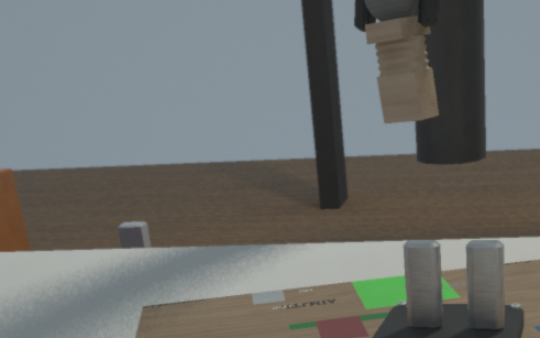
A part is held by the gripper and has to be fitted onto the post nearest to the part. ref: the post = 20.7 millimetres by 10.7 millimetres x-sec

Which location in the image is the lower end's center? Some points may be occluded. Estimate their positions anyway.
(411, 119)

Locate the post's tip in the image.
(421, 241)

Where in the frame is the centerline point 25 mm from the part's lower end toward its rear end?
(403, 69)

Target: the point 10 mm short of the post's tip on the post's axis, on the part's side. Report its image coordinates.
(420, 223)

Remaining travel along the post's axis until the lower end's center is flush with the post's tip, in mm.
65 mm

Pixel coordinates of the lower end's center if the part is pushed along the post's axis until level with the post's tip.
(417, 241)

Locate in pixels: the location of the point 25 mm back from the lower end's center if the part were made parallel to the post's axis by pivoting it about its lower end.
(408, 69)

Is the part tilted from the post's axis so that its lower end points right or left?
Right

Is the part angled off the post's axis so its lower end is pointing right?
Yes

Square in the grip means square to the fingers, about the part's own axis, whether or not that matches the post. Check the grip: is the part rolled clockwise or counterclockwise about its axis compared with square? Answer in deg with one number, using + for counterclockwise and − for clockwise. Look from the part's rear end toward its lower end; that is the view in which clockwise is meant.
-14

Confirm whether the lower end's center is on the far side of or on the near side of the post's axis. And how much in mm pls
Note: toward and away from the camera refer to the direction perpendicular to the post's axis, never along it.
Unclear from this view: somewhere between 6 mm to the near side and 4 mm to the far side. I'd look again from closer, or from another side.

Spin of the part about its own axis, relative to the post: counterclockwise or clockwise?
Clockwise

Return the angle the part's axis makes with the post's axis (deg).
6
